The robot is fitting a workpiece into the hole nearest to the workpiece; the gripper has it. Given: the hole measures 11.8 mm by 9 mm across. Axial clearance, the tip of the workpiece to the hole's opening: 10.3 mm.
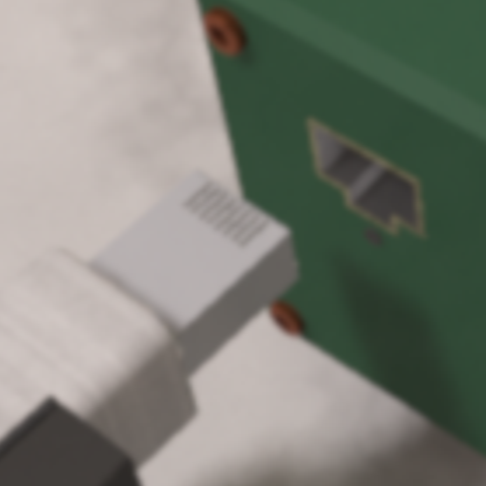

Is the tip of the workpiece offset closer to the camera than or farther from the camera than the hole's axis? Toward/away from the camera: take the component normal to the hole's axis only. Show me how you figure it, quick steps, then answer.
Tip at [248, 222], hole at [366, 177]
Gap along the axis ≈ 10.3 mm
Pushed straight in, it lands at [323, 151]
Its miss has a component of 13.2 px farther from the camera
Scale that way ≈ 4.96 px/mm
Offset = 13.2 / 4.96 = 2.7 mm
Final answer: Farther
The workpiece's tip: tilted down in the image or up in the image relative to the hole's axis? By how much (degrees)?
2° down
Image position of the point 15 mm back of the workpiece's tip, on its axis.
[128, 329]
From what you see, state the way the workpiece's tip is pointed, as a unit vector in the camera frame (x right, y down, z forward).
[0.65, -0.65, 0.40]
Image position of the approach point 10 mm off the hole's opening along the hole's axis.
[294, 247]
